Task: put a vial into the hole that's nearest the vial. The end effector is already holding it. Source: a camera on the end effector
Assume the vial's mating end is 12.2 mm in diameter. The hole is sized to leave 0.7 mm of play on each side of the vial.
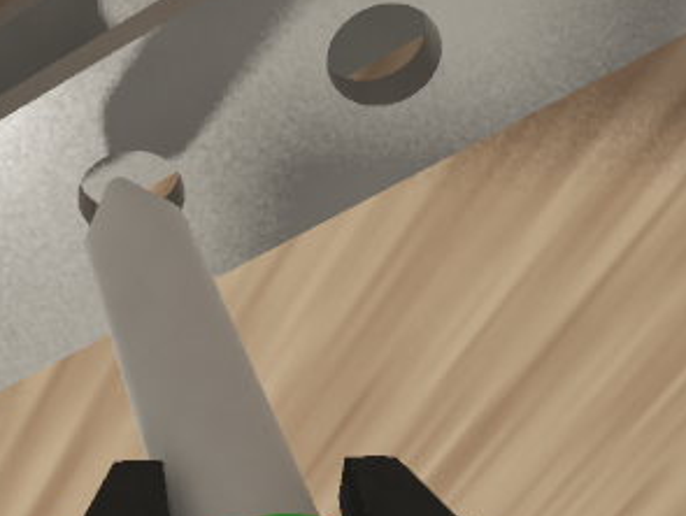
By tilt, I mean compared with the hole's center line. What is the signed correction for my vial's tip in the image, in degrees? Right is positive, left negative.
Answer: 9.0°
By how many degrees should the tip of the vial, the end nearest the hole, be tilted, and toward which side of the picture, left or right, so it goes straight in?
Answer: 9.0° to the right
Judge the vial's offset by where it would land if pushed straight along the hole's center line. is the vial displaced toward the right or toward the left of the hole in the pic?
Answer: toward the left
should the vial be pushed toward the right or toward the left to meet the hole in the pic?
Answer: toward the right
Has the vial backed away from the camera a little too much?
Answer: No
